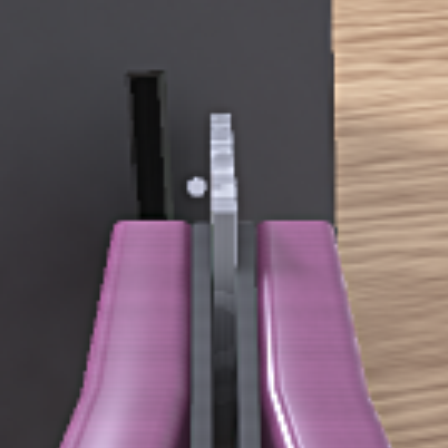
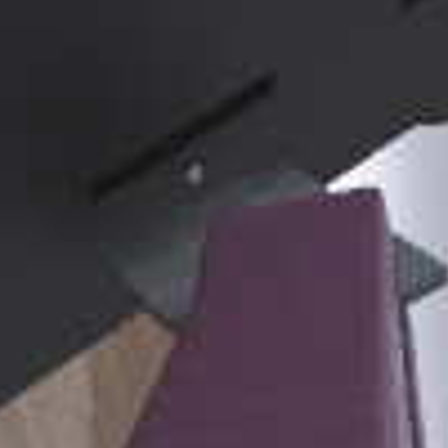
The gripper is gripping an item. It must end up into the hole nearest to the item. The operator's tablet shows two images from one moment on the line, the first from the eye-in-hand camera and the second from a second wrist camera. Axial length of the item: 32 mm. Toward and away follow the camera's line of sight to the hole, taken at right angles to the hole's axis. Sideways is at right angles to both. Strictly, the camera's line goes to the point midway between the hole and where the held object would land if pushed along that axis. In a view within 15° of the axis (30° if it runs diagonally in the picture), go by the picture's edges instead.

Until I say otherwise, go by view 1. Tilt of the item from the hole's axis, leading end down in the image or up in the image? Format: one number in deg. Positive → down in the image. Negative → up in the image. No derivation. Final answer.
-16.6
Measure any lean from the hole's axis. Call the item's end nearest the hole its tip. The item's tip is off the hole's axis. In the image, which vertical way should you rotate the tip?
Down
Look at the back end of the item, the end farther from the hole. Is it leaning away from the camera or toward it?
Toward it
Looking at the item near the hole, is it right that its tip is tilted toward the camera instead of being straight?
No
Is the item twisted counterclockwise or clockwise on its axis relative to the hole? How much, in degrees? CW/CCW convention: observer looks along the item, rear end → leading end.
1.5° clockwise
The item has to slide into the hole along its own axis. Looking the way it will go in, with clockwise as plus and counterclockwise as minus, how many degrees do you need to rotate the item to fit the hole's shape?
-1.5°
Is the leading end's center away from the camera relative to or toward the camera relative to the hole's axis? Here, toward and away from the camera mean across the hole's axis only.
Away
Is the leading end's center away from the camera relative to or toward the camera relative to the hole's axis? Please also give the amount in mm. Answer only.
7 mm away
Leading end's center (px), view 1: (219,218)
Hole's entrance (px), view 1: (152,191)
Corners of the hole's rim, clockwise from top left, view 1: (131,78), (160,76), (172,298), (145,301)
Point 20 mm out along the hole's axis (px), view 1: (208,225)
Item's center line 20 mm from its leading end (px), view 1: (222,287)
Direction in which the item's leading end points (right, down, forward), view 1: [0.00, -0.40, 0.92]
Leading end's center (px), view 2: (193,212)
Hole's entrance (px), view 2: (188,140)
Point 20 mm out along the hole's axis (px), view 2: (309,237)
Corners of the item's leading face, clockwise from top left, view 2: (95,252), (281,159), (286,175), (101,268)
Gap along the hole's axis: 4 mm
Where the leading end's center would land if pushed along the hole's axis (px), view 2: (173,195)
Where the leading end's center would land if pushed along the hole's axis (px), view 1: (209,212)
